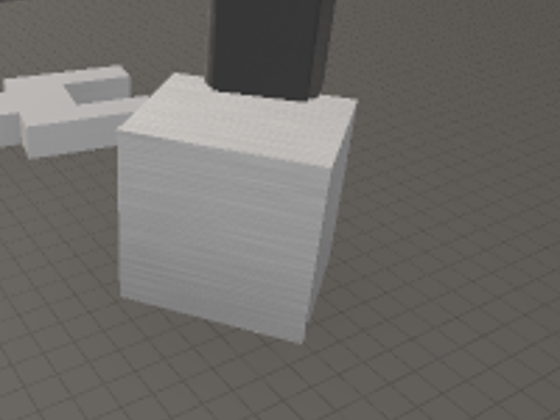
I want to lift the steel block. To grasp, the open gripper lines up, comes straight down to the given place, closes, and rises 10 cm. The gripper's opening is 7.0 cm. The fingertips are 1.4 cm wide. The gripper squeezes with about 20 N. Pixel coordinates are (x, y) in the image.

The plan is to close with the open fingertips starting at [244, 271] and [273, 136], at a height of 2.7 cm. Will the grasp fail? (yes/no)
no
